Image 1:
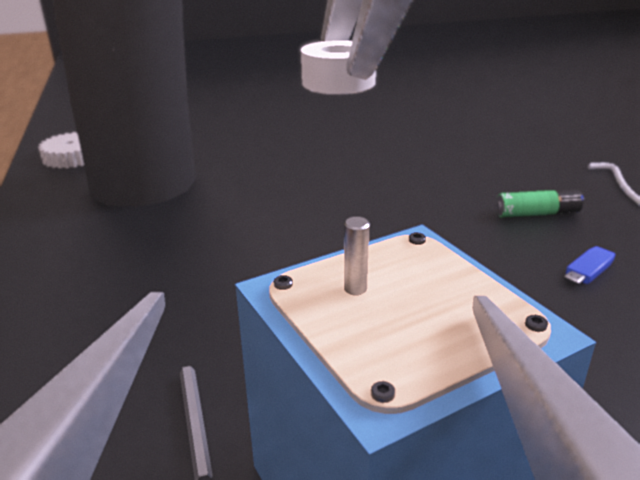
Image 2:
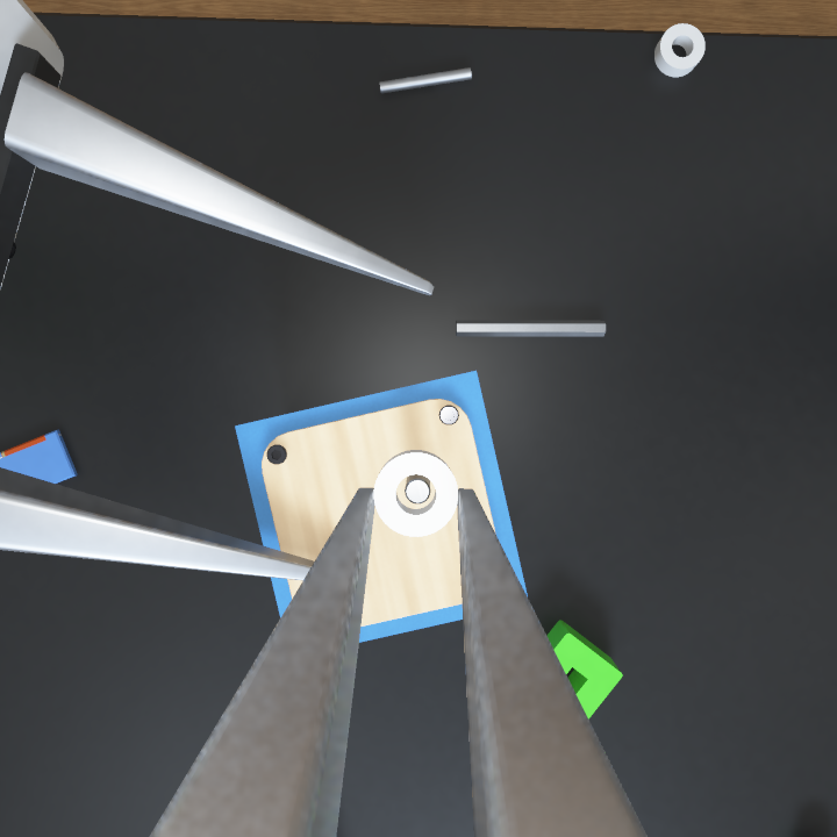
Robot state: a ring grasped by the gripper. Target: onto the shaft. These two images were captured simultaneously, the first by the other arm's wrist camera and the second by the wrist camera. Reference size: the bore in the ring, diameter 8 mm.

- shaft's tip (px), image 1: x=356, y=222
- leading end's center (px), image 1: x=338, y=84
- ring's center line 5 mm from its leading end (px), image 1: x=338, y=61
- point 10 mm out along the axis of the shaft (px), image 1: x=357, y=187
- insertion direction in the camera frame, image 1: [0.01, 0.86, 0.51]
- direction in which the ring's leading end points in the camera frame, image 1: [0.02, 0.87, 0.50]
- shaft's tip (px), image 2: x=417, y=491
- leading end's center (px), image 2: x=415, y=489
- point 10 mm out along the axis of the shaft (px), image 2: x=417, y=496
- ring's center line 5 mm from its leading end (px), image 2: x=415, y=492
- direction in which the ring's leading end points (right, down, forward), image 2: [-0.01, -0.04, 1.00]
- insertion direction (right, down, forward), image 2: [0.01, -0.04, 1.00]
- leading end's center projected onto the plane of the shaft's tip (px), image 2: x=417, y=471
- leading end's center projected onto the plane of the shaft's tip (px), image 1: x=338, y=225
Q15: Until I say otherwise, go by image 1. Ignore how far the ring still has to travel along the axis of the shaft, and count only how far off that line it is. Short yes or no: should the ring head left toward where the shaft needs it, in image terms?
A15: No
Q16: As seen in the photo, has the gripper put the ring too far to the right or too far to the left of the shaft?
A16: It has put it too far to the left.
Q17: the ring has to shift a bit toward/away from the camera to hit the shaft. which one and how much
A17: away, 1.8 mm
